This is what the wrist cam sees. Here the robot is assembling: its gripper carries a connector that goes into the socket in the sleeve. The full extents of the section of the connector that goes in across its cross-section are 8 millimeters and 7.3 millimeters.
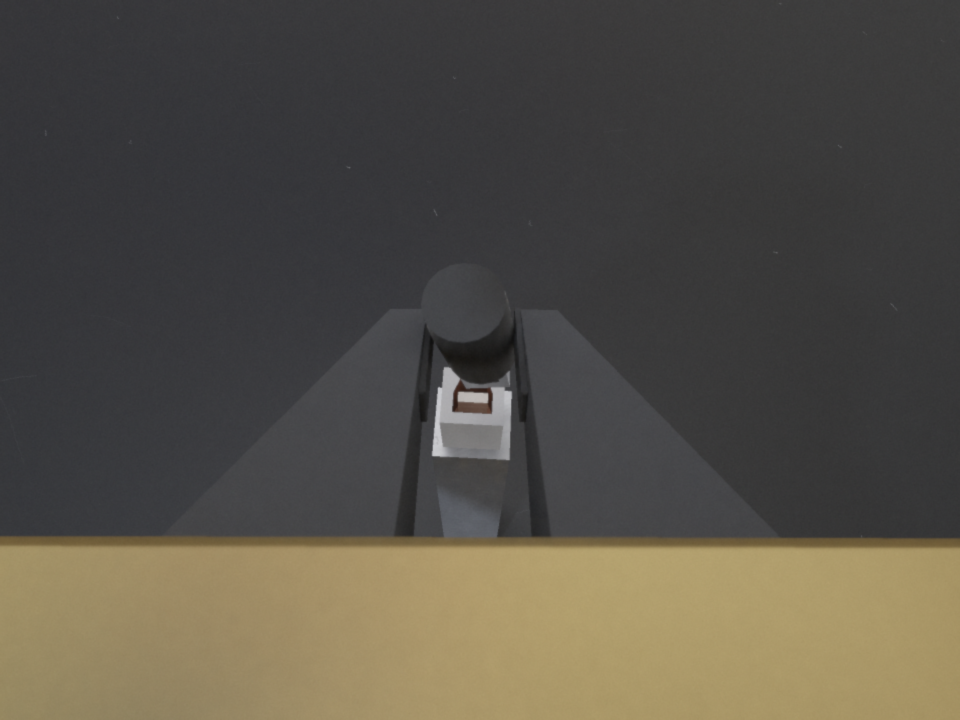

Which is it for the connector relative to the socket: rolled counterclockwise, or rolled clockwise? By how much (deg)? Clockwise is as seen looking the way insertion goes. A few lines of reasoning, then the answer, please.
Across its tip, its midline runs from (466, 369) to (509, 367)
Matched to the socket, that would run from (466, 368) to (509, 369)
So it's rolled about 3° counterclockwise
=> 3° counterclockwise
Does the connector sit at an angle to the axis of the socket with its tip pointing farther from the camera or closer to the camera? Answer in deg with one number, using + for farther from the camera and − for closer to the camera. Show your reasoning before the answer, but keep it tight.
Tip at (487, 368)
30 mm back along its center line: (469, 317)
If it were straight, that would be at (492, 278)
The difference has a component of 36.6 px closer to the camera
At about 6.2 px/mm, that's 36.6 / 6.2 = 5.9 mm
Its back end leans asin(5.9 / 30) = 11° that way, so its tip points farther from the camera
=> 11
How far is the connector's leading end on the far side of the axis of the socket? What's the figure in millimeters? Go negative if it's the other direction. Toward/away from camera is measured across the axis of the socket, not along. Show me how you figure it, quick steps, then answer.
Tip at (487, 368), socket at (472, 396)
Gap along the axis ≈ 18.5 mm
Pushed straight in, it lands at (485, 405)
Its miss has a component of 8.9 px closer to the camera
Scale that way ≈ 4.37 px/mm
Offset = 8.9 / 4.37 = 2.0 mm
=> -2.0
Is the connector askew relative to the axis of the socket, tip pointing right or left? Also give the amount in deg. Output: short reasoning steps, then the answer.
Tip at (487, 368)
30 mm back along its center line: (469, 317)
If it were straight, that would be at (492, 278)
The difference has a component of 22.6 px left
At about 7.22 px/mm, that's 22.6 / 7.22 = 3.1 mm
Its back end leans asin(3.1 / 30) = 6° that way, so its tip points right
=> 6° right
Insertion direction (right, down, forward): [-0.01, 0.43, 0.90]
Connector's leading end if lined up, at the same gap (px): (473, 358)
